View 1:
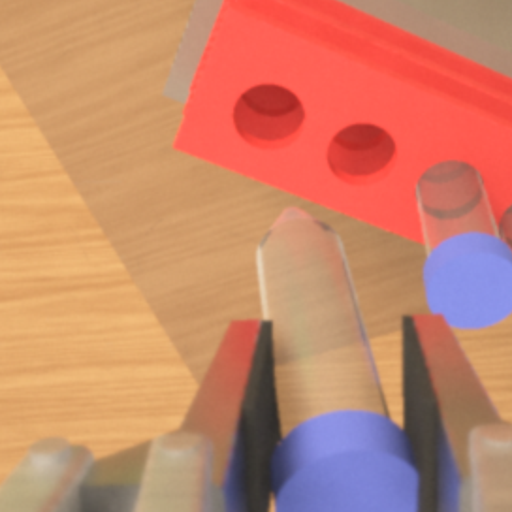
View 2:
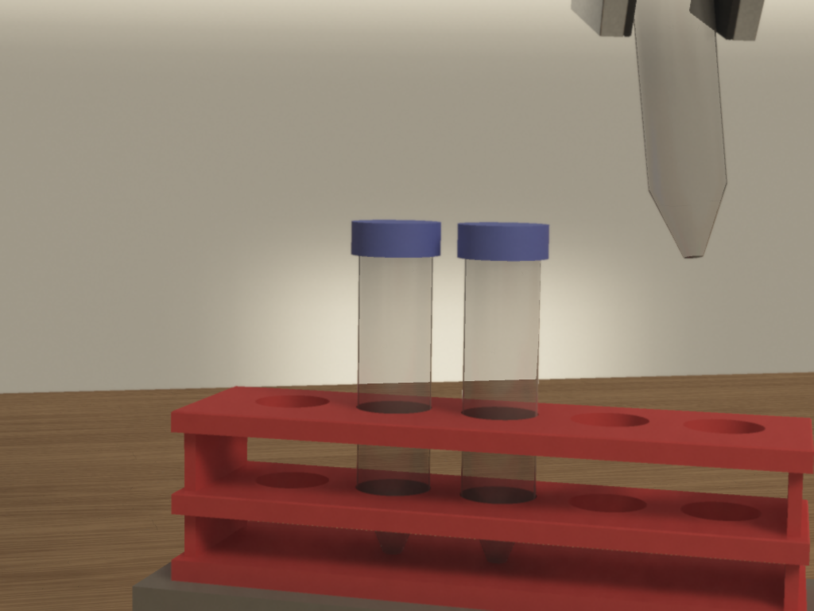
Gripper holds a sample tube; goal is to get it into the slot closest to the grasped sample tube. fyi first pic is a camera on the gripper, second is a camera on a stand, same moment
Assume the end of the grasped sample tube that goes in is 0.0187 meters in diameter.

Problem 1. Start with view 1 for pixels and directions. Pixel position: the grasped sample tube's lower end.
(292, 215)
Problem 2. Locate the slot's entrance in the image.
(269, 117)
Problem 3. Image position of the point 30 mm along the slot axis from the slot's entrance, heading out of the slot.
(263, 173)
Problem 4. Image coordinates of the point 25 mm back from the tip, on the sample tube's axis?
(304, 277)
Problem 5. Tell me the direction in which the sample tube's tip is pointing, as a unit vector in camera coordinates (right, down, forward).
[-0.13, -0.55, 0.82]
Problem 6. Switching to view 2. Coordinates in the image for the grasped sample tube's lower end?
(693, 257)
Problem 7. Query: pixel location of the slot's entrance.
(723, 426)
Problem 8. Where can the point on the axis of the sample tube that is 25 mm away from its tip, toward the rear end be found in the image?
(684, 152)
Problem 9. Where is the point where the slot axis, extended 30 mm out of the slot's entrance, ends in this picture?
(728, 300)
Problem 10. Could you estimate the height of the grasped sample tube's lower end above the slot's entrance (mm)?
40.0
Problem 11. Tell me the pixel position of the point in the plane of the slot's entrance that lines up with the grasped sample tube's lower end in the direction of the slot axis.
(688, 422)
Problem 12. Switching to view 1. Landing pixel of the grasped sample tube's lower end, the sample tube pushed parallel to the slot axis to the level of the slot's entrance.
(295, 136)
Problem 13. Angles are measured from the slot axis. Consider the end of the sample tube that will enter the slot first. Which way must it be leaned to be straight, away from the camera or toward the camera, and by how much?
Toward the camera, 2°
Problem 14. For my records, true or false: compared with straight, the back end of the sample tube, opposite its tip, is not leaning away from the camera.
True
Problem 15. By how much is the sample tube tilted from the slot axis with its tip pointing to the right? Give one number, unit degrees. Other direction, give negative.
-7
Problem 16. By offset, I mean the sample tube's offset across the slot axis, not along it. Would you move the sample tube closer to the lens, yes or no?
Yes
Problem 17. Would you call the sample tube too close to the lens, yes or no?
No
